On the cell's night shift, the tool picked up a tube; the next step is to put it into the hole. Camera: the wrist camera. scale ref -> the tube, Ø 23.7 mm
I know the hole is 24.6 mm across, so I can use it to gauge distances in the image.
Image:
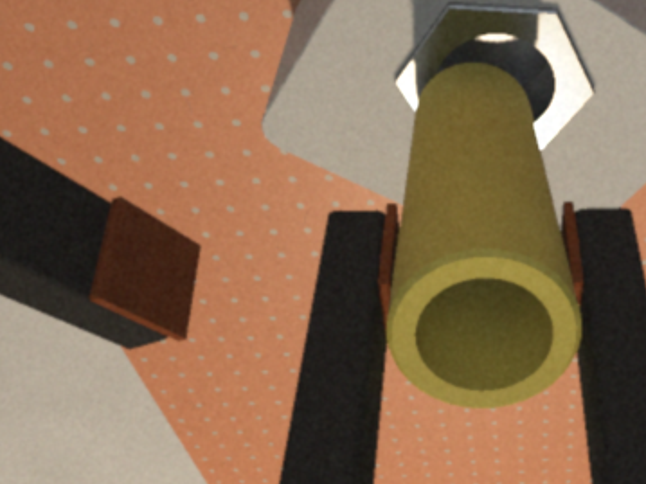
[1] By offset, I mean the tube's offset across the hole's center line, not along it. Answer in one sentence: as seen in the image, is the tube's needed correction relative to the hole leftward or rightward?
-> Its needed correction is rightward.
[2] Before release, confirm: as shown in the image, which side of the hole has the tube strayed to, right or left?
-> Left
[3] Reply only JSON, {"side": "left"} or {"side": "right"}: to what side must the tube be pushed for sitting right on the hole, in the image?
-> {"side": "right"}
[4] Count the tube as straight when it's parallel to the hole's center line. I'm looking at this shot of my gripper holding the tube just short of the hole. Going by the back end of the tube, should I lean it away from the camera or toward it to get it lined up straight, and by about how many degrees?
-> Away from the camera, 17.0°
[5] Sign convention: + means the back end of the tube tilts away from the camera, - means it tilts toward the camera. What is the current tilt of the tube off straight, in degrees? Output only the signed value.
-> -17.0
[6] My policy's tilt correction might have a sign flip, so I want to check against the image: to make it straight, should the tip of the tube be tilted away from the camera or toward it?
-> The tip should be tilted toward the camera.
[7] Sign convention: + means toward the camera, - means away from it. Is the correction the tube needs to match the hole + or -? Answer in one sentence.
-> The correction is +.
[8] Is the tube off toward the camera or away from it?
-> away
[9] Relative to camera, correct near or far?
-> Near
